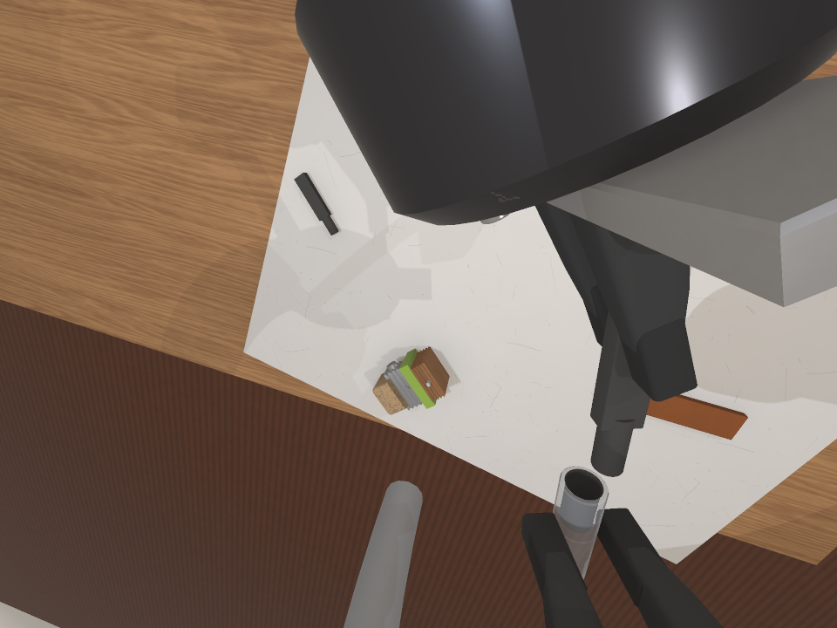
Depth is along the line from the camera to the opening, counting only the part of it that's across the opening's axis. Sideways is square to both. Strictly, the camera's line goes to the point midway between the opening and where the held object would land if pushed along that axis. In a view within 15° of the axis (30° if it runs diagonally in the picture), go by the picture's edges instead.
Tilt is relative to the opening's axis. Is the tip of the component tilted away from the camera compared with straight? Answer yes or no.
no
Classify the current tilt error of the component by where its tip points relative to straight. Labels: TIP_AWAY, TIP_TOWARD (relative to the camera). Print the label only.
TIP_TOWARD
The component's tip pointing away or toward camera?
toward
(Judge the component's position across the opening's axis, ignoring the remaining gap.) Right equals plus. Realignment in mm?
-4.2 mm
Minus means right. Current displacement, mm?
-4.2 mm
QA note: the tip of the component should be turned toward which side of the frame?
Left
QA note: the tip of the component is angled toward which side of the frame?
Right
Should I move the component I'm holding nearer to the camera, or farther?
I should move it nearer.
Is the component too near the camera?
No
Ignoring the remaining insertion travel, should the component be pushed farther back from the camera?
No.
